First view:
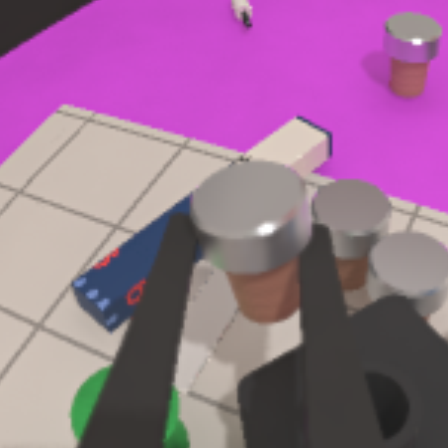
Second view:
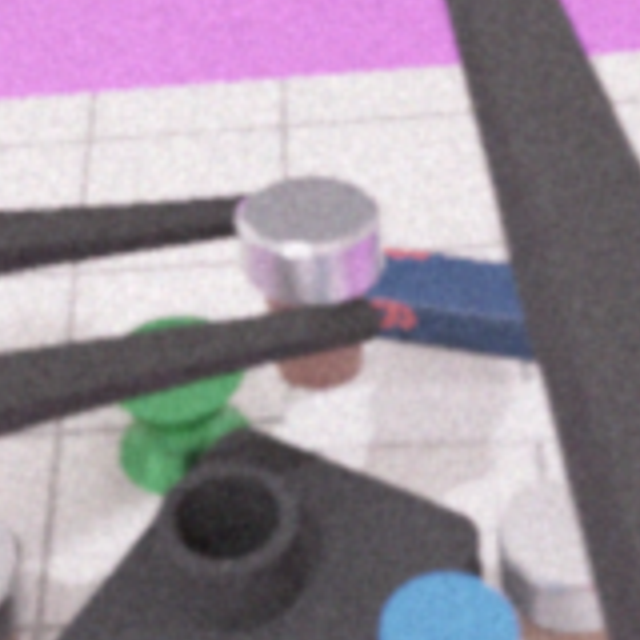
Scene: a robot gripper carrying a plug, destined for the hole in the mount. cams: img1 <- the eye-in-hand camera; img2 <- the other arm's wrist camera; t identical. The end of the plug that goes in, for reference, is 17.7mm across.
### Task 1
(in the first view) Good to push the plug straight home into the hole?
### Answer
No. Tilt the plug's back end 7° right and 4° toward the camera, pivoting on its leading end. Move the plug 22.7 mm right and 26.8 mm toward the camera. Then guide it straight in.

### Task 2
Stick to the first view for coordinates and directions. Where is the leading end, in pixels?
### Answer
(270, 298)

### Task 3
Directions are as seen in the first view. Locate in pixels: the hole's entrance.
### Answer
(368, 406)

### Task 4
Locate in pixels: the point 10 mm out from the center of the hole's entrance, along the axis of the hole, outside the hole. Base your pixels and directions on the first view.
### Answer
(371, 382)

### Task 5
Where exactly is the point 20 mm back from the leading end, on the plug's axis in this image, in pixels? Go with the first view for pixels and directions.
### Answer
(256, 236)

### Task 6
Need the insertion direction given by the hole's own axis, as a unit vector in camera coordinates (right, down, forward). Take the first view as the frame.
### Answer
[-0.01, 0.66, 0.75]

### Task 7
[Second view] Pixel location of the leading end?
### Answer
(319, 363)

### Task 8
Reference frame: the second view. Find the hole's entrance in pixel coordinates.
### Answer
(226, 516)

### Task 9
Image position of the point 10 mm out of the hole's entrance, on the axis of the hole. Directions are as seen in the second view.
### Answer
(219, 474)

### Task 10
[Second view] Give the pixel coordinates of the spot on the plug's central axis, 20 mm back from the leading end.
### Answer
(312, 268)

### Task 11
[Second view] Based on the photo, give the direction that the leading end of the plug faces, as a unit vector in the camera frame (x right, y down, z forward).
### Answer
[0.09, 0.91, 0.39]

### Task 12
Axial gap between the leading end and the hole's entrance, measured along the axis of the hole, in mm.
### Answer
2.7 mm

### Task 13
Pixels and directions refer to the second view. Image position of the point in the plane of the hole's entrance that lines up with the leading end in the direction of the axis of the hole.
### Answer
(320, 374)

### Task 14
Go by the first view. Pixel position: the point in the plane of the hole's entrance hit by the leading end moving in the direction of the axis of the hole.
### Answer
(271, 305)

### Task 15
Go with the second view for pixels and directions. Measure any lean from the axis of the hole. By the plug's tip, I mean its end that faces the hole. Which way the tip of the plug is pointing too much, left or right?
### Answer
It points too much to the left.

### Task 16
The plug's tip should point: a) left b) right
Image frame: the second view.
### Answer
b

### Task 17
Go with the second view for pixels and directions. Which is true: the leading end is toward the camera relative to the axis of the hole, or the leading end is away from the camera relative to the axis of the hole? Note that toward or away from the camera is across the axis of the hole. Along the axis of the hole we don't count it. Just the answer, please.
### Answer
away

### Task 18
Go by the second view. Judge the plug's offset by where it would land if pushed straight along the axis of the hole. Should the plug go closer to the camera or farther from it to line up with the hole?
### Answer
Closer
